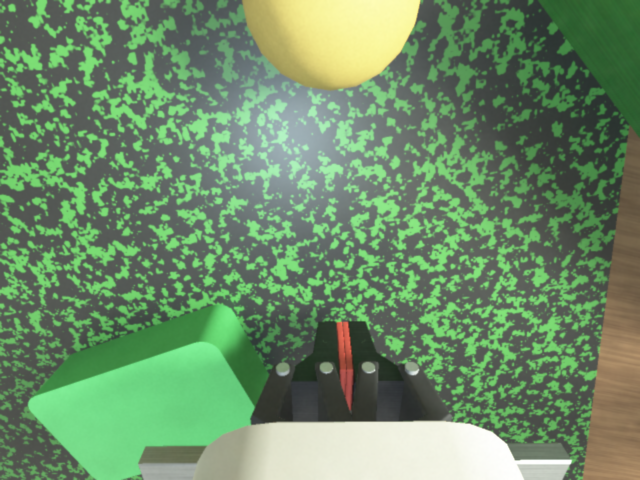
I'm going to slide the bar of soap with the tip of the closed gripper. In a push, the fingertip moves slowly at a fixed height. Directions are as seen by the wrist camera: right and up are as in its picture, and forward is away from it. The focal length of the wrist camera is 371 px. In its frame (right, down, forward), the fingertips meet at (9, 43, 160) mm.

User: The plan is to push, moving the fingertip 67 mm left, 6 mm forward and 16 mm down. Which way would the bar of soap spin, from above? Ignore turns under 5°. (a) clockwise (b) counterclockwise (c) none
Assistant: b

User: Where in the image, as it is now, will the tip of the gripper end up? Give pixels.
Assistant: (190, 371)

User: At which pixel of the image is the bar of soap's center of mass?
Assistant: (162, 395)

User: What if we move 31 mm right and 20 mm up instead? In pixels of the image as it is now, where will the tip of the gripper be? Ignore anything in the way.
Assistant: (413, 295)
